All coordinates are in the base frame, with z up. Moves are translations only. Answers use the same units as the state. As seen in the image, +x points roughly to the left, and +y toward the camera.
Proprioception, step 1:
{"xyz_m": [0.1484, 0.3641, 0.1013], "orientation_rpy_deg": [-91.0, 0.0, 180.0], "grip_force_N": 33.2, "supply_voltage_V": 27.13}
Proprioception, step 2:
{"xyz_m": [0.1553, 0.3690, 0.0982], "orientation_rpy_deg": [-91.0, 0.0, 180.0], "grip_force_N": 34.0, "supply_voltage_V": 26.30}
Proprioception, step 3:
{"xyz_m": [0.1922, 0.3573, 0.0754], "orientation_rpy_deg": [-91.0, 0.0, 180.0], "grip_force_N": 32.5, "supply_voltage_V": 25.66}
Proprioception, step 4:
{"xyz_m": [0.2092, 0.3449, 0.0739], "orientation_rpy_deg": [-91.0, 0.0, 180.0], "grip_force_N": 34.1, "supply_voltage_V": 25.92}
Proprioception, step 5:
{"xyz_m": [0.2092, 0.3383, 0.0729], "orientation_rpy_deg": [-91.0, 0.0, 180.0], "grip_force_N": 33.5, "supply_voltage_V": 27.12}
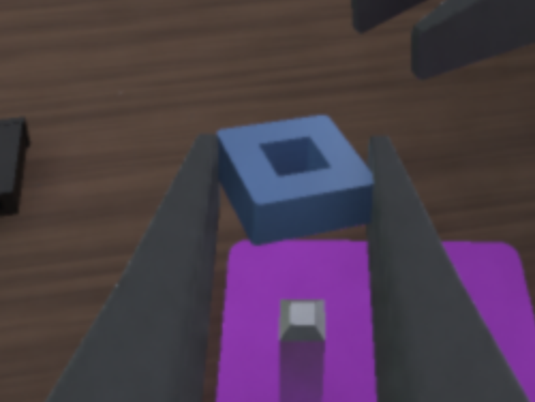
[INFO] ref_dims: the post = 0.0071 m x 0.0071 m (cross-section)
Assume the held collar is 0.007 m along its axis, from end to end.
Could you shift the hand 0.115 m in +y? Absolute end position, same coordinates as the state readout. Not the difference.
[0.2092, 0.4533, 0.0729]

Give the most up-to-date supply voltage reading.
27.12 V

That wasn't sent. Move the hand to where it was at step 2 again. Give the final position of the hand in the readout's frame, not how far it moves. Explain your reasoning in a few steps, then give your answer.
Now at [0.2092, 0.3383, 0.0729]
Move by [-0.0539, 0.0307, 0.0253]
x: 0.2092 - 0.0539 = 0.1553
y: 0.3383 + 0.0307 = 0.3690
z: 0.0729 + 0.0253 = 0.0982
Answer: [0.1553, 0.3690, 0.0982]

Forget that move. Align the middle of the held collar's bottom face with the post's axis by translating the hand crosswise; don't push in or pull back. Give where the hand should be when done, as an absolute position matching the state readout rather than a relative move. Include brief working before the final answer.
Now at [0.2092, 0.3383, 0.0729]
Move by [-0.0021, -0.0021, 0.0000]
x: 0.2092 - 0.0021 = 0.2071
y: 0.3383 - 0.0021 = 0.3362
z: 0.0729 + 0.0000 = 0.0729
Answer: [0.2071, 0.3362, 0.0729]
